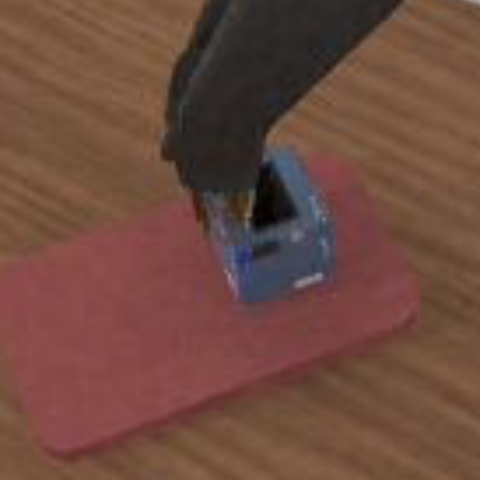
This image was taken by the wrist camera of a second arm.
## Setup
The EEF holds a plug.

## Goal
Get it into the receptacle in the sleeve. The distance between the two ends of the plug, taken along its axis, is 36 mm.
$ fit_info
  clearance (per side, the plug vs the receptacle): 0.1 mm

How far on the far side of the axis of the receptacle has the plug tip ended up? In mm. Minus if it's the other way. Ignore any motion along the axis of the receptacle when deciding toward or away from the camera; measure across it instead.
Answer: -6.2
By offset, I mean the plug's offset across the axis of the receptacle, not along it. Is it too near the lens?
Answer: Yes
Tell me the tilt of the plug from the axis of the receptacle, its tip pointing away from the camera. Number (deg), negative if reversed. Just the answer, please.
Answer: -2
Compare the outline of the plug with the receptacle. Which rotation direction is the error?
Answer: Clockwise
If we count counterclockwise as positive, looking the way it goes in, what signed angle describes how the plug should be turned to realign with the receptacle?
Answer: 31°
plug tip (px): [231, 216]
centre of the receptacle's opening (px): [263, 196]
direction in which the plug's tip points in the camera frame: [0.07, 0.54, 0.84]
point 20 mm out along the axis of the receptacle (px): [255, 125]
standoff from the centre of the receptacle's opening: 4.2 mm
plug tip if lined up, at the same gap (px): [262, 182]
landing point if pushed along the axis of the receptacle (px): [233, 229]
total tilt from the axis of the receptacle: 3 deg
